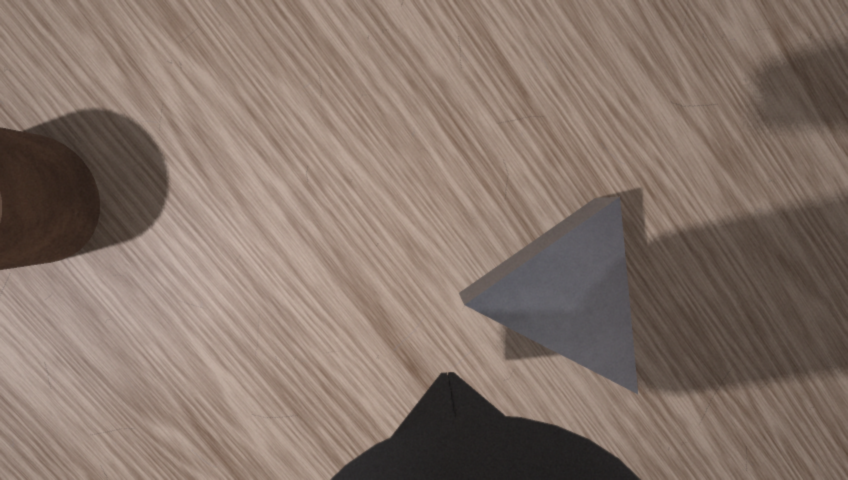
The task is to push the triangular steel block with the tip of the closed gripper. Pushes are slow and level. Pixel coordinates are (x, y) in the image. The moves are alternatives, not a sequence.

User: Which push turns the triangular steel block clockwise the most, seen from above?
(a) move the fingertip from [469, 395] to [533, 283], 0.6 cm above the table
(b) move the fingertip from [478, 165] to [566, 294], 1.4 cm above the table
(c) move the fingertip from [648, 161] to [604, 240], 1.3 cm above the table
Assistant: (a)
